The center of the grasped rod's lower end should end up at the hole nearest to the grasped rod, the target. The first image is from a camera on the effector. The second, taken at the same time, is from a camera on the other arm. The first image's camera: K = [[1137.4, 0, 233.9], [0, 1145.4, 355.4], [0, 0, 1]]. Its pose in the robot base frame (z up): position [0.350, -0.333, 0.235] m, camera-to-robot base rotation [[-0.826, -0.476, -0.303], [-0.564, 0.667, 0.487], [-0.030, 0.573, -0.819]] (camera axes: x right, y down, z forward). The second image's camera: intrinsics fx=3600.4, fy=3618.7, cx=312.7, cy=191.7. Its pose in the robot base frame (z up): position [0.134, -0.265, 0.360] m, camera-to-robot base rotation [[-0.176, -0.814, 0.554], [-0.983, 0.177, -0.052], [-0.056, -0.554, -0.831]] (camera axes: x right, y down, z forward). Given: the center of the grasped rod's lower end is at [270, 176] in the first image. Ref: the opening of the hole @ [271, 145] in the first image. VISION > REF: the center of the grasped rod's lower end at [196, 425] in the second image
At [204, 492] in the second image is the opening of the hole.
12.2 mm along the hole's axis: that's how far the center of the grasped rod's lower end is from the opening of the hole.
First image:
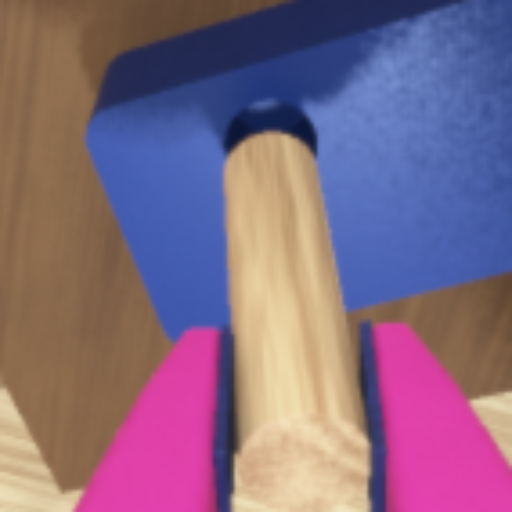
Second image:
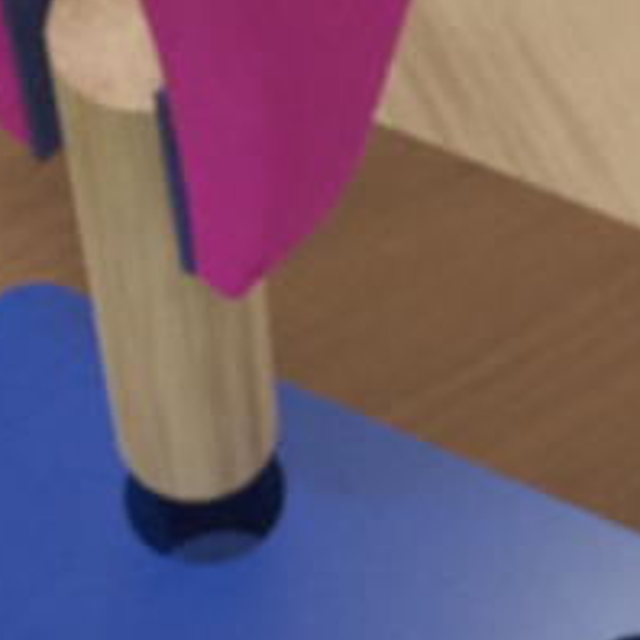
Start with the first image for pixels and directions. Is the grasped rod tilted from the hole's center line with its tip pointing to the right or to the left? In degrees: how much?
left, 3°

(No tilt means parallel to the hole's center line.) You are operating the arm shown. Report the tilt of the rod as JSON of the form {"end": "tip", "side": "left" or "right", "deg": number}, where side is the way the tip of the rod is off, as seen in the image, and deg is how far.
{"end": "tip", "side": "left", "deg": 3}

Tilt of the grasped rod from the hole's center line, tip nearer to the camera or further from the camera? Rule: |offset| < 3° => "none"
none

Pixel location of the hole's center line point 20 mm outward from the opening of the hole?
[270, 200]

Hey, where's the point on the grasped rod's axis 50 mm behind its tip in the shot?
[293, 366]

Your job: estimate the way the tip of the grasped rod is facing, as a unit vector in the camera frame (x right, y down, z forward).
[-0.03, -0.59, 0.81]

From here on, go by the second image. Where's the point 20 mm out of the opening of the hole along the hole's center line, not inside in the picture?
[187, 385]

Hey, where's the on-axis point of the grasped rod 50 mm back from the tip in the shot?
[160, 148]

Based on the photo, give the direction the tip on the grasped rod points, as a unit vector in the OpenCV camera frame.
[0.03, 0.50, 0.86]

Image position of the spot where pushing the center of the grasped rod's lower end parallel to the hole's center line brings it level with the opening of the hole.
[207, 490]

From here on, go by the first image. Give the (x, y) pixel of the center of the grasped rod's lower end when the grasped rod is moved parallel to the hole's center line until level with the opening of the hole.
[270, 143]
